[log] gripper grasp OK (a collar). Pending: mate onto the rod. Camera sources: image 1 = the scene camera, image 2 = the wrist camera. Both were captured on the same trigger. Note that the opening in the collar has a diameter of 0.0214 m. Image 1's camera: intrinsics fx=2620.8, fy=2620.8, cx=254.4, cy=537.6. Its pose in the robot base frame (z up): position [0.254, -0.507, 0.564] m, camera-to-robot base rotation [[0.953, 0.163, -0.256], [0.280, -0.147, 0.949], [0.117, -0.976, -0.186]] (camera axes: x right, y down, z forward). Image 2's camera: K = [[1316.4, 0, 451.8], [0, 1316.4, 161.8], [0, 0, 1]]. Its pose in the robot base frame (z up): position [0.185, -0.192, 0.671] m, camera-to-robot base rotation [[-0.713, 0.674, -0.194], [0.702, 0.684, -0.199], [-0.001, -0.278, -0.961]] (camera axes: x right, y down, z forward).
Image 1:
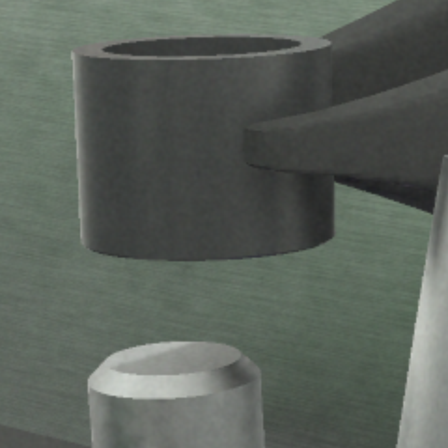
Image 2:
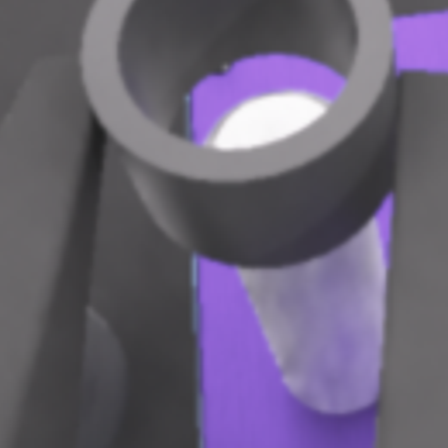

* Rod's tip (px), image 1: [172, 358]
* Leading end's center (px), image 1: [208, 239]
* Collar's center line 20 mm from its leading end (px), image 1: [202, 53]
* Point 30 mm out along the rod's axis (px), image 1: [154, 81]
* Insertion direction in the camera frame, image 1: [0.05, 0.95, 0.31]
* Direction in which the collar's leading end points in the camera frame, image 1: [0.03, 0.96, 0.28]
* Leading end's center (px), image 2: [269, 145]
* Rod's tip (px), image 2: [279, 152]
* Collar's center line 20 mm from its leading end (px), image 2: [239, 44]
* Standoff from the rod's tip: 12 mm
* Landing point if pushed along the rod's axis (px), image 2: [285, 198]
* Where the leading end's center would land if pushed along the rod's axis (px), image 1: [214, 347]

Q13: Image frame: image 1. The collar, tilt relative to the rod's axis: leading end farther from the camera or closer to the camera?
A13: Closer

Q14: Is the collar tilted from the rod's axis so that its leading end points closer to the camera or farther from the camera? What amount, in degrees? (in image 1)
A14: Closer, 2°

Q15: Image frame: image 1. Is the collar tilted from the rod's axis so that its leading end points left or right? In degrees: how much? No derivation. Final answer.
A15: Left, 2°

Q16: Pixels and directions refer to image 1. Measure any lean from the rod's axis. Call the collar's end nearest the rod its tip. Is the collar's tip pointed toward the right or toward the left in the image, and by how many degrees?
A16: Toward the left, 2°

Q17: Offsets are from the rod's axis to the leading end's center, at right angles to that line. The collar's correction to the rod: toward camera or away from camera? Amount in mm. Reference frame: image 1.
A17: Toward camera, 4 mm.

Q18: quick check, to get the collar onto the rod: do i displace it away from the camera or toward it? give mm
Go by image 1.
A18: toward the camera, 4 mm

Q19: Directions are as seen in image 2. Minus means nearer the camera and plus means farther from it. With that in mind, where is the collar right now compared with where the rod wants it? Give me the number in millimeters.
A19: -6 mm

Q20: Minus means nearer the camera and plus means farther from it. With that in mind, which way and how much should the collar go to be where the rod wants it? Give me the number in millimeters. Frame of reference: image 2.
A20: +6 mm

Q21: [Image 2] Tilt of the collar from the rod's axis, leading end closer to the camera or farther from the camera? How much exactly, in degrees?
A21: Farther, 3°

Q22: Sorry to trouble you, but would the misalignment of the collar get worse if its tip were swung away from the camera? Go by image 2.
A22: Yes
